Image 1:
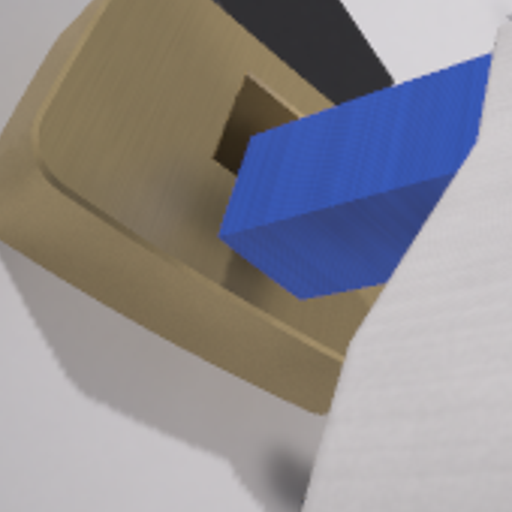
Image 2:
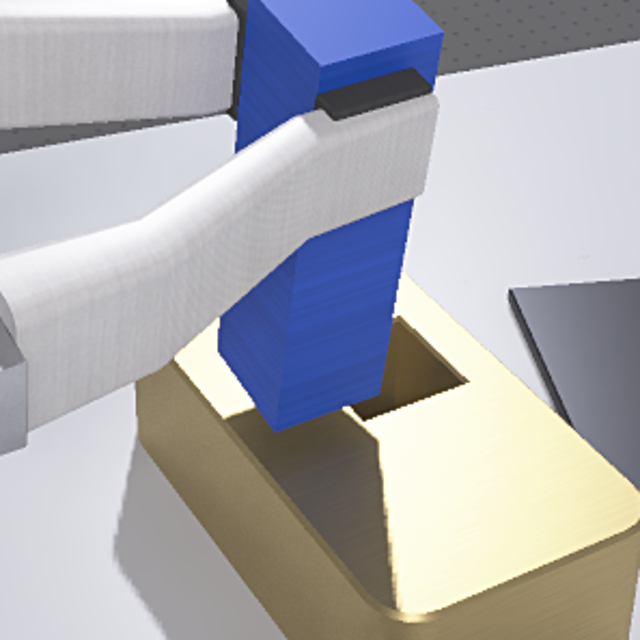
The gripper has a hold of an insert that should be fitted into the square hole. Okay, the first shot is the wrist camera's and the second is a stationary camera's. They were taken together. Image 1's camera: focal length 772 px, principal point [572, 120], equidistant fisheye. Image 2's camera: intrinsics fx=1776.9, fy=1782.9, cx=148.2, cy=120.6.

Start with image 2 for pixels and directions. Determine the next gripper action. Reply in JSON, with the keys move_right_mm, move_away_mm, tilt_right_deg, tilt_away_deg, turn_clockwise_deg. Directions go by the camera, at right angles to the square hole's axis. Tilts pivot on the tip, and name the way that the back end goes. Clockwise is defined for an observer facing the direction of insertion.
{"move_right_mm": 18.4, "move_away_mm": 13.5, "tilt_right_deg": -5, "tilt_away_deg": 7, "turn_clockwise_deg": 0}
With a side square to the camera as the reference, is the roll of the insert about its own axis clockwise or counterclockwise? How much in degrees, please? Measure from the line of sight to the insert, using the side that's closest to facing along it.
counterclockwise, 35.8 degrees
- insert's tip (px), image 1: [274, 218]
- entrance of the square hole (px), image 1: [273, 145]
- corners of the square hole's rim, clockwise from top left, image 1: [248, 73], [324, 134], [300, 218], [215, 158]
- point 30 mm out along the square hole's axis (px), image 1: [361, 97]
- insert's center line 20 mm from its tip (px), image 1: [347, 198]
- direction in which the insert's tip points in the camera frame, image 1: [-0.91, 0.26, 0.31]
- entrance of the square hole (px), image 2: [382, 366]
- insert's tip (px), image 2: [296, 372]
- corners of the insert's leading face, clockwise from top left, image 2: [216, 350], [317, 315], [379, 394], [274, 432]
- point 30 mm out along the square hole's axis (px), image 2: [388, 254]
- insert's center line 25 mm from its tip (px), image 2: [308, 287]
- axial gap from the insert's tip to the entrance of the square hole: 8.1 mm
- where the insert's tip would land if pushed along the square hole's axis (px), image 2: [296, 401]
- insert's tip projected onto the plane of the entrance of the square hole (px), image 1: [252, 229]
